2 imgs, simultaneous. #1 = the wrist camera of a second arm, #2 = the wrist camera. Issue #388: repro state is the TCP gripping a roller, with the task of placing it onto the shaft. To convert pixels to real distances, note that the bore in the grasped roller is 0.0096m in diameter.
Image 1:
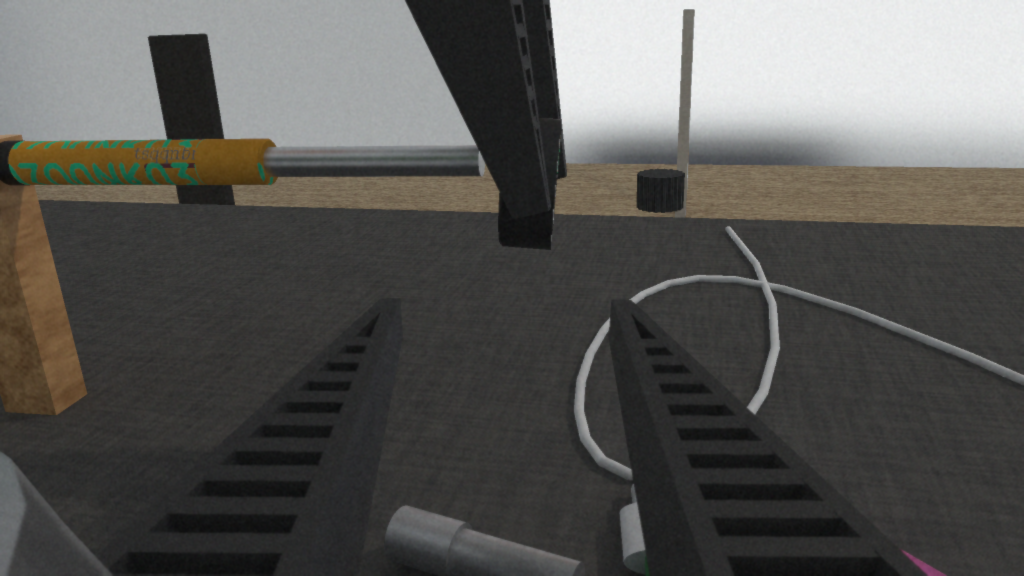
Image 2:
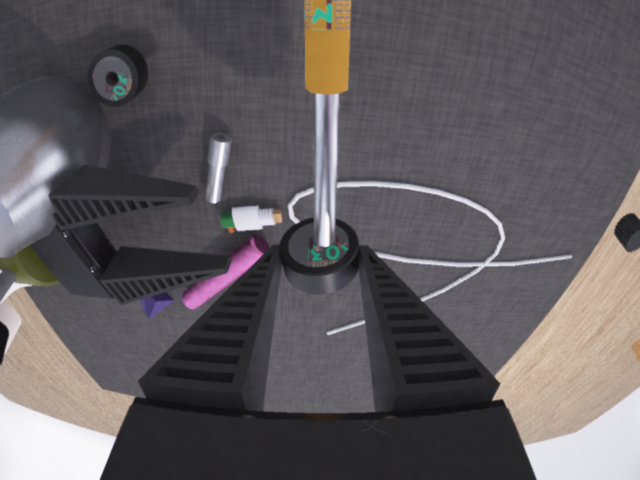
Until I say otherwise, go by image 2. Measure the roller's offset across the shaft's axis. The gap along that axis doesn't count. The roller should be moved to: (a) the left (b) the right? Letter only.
b
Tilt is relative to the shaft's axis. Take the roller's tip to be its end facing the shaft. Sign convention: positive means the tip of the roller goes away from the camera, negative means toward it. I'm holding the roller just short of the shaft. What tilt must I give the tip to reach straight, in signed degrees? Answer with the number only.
6
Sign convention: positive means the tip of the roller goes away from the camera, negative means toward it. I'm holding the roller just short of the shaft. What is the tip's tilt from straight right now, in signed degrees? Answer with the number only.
-6
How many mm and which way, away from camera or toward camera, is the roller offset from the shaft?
6 mm away from the camera.
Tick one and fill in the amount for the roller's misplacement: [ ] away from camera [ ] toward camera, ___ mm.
Away from camera, 6 mm
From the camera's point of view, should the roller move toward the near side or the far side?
Toward the near side.
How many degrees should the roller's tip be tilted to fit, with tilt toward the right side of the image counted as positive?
5°
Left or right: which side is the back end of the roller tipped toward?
Right
